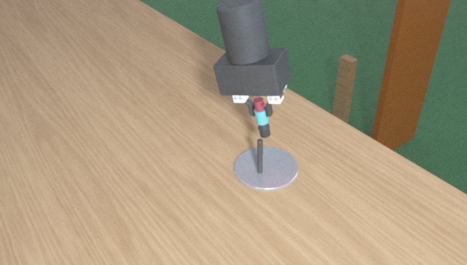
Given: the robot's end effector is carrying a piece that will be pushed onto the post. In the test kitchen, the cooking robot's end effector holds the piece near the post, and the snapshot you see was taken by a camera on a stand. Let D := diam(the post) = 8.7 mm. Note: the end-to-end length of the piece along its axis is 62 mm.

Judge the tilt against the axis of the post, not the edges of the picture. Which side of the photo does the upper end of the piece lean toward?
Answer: The left.

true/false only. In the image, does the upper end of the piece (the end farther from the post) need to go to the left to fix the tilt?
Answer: false

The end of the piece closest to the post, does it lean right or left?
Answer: It leans right.

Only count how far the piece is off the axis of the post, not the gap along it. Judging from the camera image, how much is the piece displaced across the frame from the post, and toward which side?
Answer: 8.1 mm toward the right

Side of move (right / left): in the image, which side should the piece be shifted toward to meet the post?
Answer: Left

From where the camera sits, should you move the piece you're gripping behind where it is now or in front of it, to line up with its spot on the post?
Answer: In front

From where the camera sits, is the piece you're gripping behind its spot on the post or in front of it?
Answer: Behind

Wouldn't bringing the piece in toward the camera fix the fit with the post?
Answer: Yes
